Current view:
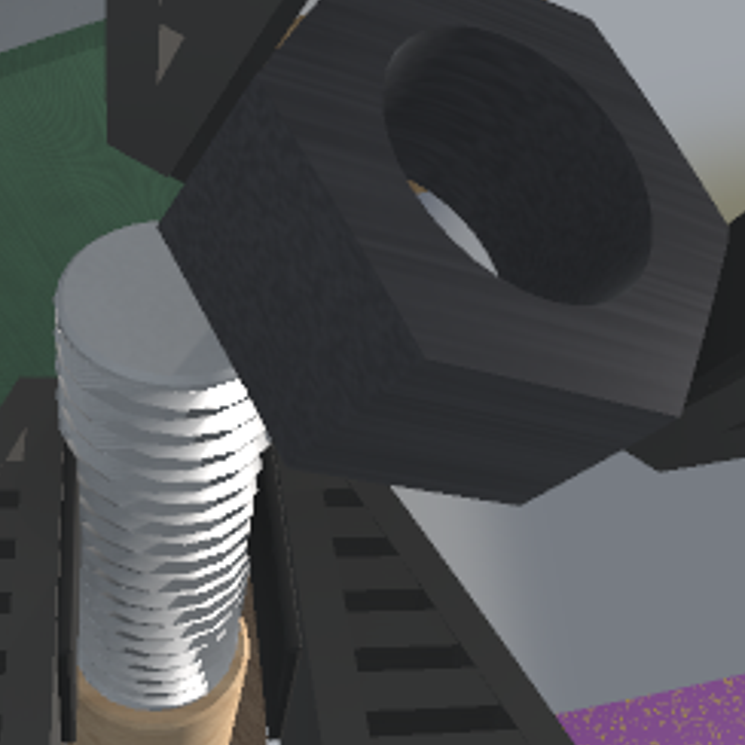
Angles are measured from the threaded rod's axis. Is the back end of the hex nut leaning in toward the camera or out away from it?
toward
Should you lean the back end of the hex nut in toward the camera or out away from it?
away
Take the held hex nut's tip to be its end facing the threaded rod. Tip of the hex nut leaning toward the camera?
No
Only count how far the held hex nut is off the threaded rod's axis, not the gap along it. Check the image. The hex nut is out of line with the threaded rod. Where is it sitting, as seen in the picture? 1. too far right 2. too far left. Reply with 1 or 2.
1
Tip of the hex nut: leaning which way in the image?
Left
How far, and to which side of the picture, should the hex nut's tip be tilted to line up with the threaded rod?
20° to the right
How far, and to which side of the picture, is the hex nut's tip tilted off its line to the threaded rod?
20° to the left
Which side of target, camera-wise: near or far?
Near.
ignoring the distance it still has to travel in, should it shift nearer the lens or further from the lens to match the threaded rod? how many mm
further from the lens, 3.2 mm
